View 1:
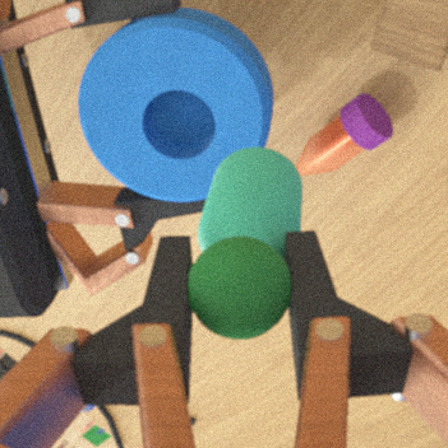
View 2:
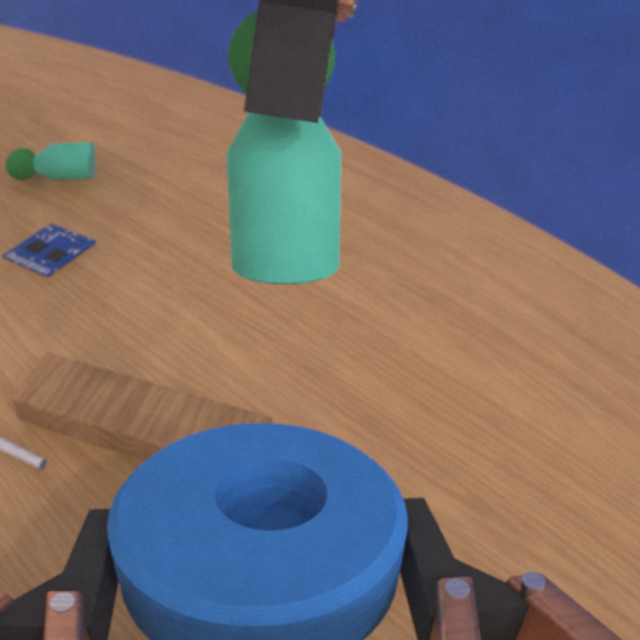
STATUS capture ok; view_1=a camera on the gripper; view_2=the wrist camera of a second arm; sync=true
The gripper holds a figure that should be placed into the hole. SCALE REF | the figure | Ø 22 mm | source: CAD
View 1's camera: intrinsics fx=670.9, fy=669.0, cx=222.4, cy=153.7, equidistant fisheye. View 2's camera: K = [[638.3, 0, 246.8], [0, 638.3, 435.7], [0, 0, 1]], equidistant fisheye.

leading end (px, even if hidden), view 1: [257, 187]
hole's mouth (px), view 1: [178, 125]
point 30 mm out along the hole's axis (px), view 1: [157, 167]
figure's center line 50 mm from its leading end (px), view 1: [235, 311]
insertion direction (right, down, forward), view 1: [0.13, -0.40, 0.91]
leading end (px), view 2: [285, 266]
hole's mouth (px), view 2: [271, 492]
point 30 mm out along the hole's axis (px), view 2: [268, 357]
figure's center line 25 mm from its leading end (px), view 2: [283, 145]
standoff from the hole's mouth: 3.74 cm
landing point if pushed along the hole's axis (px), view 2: [286, 420]
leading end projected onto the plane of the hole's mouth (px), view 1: [267, 130]
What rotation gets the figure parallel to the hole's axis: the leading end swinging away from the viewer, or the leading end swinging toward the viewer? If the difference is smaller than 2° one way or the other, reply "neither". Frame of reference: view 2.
neither
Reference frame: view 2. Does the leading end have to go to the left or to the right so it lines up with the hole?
left
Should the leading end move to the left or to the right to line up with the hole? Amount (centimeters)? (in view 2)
left, 0.34 cm
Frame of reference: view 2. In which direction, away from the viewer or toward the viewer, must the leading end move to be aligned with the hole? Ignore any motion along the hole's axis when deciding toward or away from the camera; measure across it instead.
toward
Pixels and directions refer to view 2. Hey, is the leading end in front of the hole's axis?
no
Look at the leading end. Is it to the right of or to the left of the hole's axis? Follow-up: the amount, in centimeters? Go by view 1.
right, 2.55 cm
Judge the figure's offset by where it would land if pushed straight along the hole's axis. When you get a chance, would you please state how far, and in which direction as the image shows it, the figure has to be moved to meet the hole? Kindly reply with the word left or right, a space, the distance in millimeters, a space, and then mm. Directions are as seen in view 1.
left 25.5 mm
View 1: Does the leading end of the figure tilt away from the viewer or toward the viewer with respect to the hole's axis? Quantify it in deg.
0°
